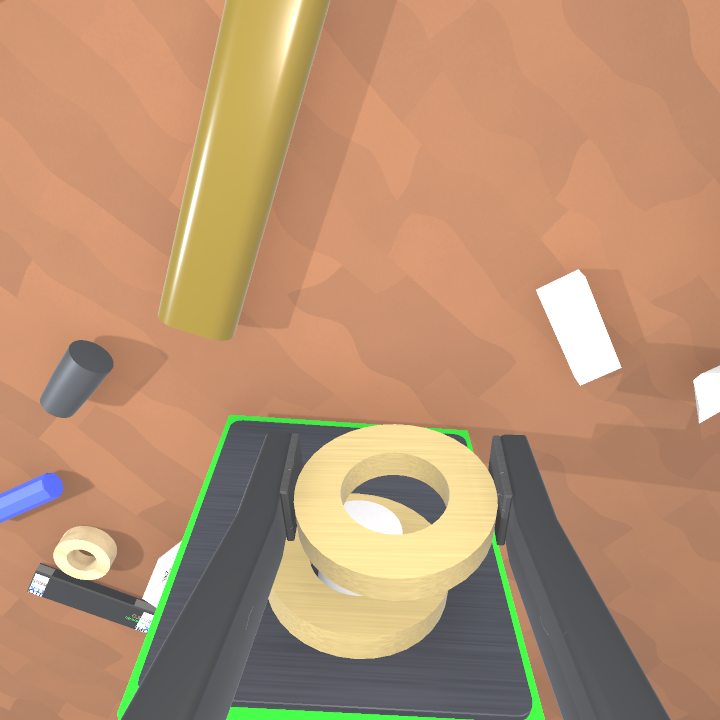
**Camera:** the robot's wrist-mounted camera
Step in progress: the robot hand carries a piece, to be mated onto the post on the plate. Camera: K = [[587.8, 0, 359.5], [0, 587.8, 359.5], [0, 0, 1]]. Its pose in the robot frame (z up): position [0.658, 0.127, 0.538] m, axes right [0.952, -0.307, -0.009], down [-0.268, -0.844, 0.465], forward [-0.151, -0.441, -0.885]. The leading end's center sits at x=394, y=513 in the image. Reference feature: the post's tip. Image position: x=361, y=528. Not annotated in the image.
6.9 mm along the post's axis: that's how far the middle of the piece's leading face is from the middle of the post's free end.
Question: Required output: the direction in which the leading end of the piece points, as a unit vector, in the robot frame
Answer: [-0.28, -0.95, -0.12]
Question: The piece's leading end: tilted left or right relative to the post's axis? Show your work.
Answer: Leading end at x=394, y=513
10 mm back along its center line: x=394, y=485
If it were straight, that would be at x=398, y=482
The difference has a component of 3.7 px left
At about 4.12 px/mm, that's 3.7 / 4.12 = 0.9 mm
Its rear end leans asin(0.9 / 10) = 5° that way, so its leading end points right
So: right
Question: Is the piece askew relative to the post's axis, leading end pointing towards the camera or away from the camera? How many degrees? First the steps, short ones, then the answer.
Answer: If it were straight, the piece would be seen about 48° from end-on
It's seen about 41° from end-on
Its rear end leans 48 - 41 = 7° towards the camera, so its leading end points away from the camera
So: away, 7°
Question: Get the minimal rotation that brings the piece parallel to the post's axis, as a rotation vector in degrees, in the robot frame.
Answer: [-6, 3, -6]
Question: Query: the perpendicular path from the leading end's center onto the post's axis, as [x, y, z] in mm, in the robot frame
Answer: [-7.3, 2.9, -1.3]
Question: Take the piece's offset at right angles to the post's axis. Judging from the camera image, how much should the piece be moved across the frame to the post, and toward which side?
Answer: 7.9 mm toward the left
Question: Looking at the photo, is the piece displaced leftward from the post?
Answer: No
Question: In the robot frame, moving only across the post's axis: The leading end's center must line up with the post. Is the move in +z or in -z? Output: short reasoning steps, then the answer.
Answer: Move right ≈ -7.9 mm, along [0.92, -0.37, 0.10]
Move away from the camera ≈ 0.6 mm, along [0.09, -0.04, -1.00]
z: -7.9 × 0.1 + 0.6 × -1.0 = -1.4 mm
So: -z
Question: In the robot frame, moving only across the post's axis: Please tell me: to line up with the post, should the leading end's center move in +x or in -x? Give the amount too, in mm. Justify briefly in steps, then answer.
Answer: Move right ≈ -7.9 mm, along [0.92, -0.37, 0.10]
Move away from the camera ≈ 0.6 mm, along [0.09, -0.04, -1.00]
x: -7.9 × 0.92 + 0.6 × 0.09 = -7.2 mm
So: -x, 7.2 mm
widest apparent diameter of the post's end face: 81 px
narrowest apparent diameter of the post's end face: 58 px
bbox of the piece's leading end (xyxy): [297, 446, 494, 601]
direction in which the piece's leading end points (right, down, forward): [0.03, 0.82, 0.57]
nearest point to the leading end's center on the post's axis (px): x=363, y=507
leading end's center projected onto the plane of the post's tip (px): x=392, y=533
